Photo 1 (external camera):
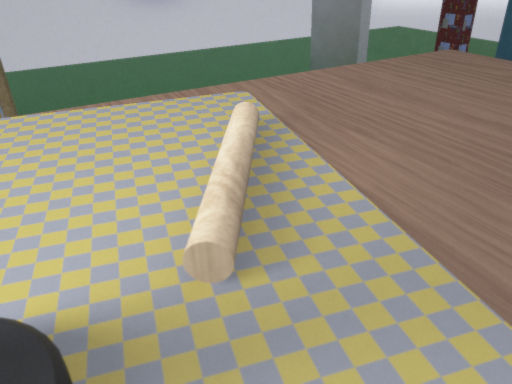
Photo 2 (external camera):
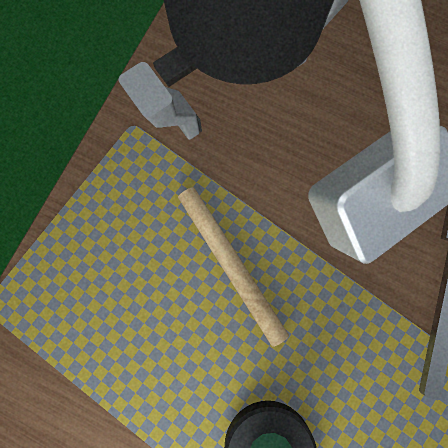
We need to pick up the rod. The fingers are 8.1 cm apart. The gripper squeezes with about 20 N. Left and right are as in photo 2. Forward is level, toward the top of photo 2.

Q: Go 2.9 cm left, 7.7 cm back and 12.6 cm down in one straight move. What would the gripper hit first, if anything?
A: Nothing
